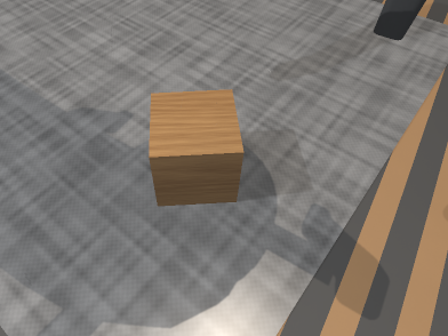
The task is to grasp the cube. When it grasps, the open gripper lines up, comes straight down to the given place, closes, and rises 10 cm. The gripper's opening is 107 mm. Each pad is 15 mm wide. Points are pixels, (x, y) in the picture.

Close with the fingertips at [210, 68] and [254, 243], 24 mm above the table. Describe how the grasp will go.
It's held firmly, and lifts cleanly.
